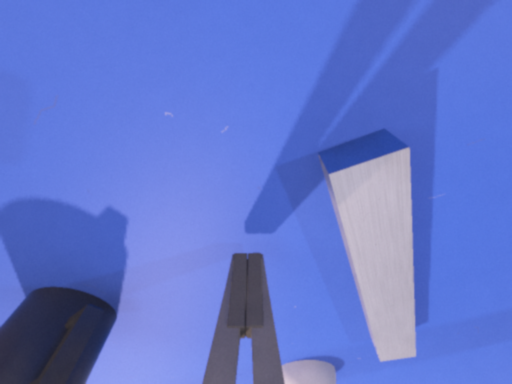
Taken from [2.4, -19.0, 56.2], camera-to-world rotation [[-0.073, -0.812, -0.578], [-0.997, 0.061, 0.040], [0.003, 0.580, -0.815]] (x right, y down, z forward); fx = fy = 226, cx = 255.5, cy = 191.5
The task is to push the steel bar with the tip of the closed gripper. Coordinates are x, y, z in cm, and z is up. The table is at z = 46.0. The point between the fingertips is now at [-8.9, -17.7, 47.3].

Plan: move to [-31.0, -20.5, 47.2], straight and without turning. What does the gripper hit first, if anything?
The dome

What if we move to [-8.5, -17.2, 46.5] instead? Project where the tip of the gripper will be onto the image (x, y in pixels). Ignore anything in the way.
[240, 245]
